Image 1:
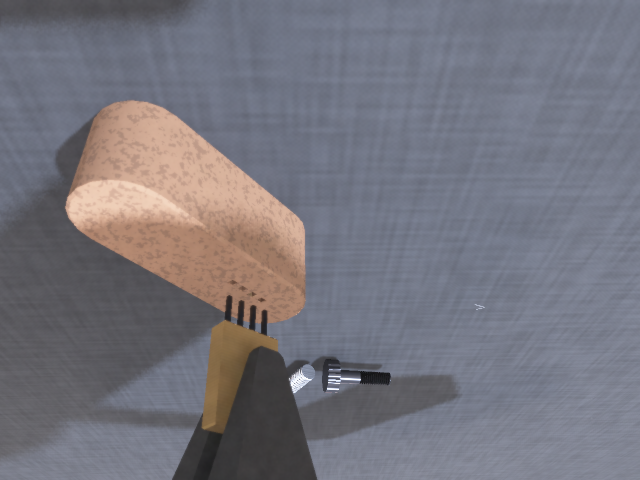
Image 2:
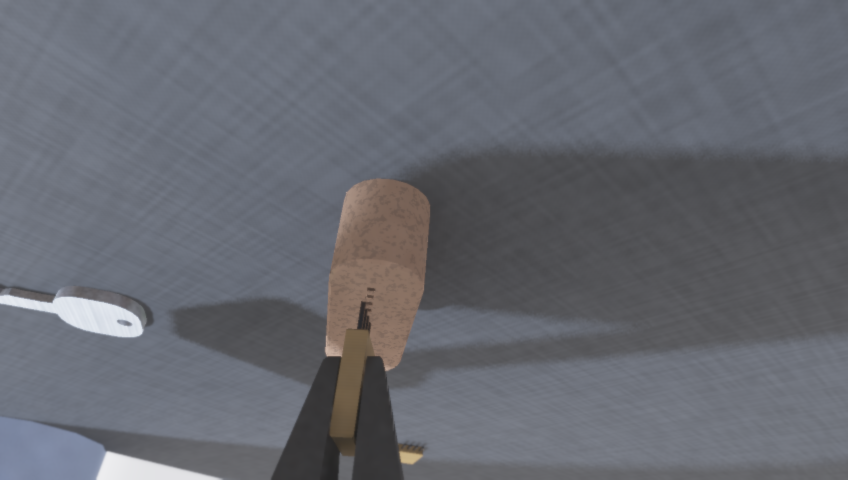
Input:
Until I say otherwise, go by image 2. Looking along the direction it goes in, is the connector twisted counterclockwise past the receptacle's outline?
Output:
Yes.
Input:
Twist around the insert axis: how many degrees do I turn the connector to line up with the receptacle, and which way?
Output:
11°, clockwise
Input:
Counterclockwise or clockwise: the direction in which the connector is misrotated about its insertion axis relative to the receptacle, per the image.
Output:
counterclockwise
